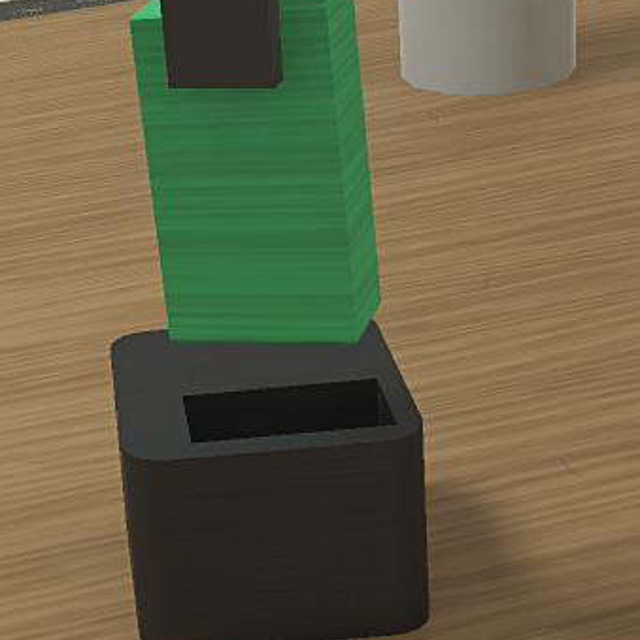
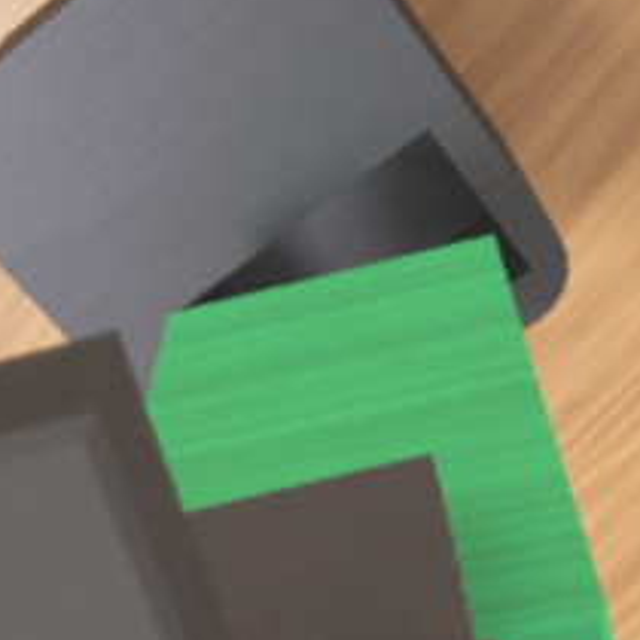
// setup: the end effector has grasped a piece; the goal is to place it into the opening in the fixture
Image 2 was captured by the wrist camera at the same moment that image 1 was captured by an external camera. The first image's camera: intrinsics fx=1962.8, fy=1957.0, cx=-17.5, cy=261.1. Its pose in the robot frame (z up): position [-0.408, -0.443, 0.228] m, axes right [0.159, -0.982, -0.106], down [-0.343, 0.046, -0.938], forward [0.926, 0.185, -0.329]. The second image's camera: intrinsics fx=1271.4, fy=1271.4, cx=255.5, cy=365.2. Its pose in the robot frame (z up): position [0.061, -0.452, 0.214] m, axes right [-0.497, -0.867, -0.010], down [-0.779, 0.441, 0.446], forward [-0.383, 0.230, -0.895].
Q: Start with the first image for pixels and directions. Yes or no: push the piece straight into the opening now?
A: No. Tilt the piece's tail end 3° right, pivoting on its leading end. Roll it 22° counterclockwise, as seen from its tail end. Shift the piece 1 mm right. Then push it straight in.
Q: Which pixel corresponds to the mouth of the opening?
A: (286, 409)
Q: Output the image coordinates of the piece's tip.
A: (276, 323)
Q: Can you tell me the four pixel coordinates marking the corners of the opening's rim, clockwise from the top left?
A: (181, 395), (376, 378), (397, 424), (191, 443)
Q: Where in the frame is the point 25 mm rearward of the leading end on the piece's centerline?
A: (264, 215)
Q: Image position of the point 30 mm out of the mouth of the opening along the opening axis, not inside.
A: (278, 283)
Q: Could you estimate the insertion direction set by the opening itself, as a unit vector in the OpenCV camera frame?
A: [0.11, 0.94, 0.33]
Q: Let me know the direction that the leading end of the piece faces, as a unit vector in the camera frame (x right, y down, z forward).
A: [0.15, 0.94, 0.31]
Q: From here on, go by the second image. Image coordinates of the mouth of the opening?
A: (351, 291)
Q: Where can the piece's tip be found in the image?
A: (350, 352)
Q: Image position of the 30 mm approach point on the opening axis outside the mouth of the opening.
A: (366, 389)
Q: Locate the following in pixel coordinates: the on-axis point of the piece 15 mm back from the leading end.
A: (352, 410)
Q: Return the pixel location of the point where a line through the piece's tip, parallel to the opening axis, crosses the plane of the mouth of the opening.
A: (342, 290)
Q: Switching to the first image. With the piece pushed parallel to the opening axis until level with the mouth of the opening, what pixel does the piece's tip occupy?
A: (281, 408)
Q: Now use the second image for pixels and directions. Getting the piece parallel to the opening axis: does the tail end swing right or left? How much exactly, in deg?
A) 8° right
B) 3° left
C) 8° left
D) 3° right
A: D
